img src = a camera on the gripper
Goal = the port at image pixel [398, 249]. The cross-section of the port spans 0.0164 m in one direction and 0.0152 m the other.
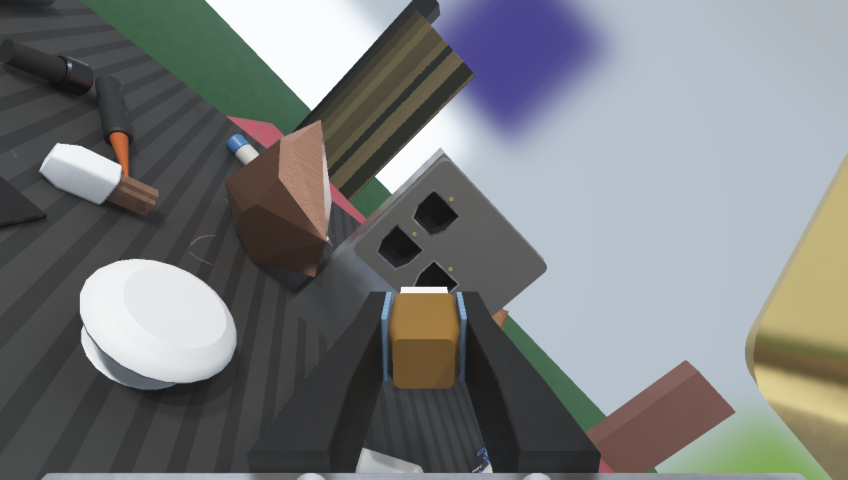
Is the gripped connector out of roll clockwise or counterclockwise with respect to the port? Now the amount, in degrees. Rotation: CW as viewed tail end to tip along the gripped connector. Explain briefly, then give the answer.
Across its tip, its midline runs from [401, 305] to [446, 305]
Matched to the port, that would run from [408, 290] to [439, 320]
So it's rolled about 46° counterclockwise
Answer: 46° counterclockwise
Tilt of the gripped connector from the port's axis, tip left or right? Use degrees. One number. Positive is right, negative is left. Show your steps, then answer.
Tip at [424, 305]
30 mm back along its center line: [423, 351]
If it were straight, that would be at [427, 353]
The difference has a component of 3.3 px left
At about 3.43 px/mm, that's 3.3 / 3.43 = 1.0 mm
Its tail end leans asin(1.0 / 30) = 2° that way, so its tip points right
Answer: 2
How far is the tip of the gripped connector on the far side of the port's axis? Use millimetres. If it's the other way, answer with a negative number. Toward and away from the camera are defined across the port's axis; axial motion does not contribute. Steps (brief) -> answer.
Tip at [424, 305], port at [398, 249]
Gap along the axis ≈ 44.3 mm
Pushed straight in, it lands at [421, 261]
Its miss has a component of 12.1 px away from the camera
Scale that way ≈ 2.04 px/mm
Offset = 12.1 / 2.04 = 5.9 mm
Answer: 5.9
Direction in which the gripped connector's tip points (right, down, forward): [0.00, -0.29, 0.96]
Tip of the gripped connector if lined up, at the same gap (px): [394, 290]
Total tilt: 2°
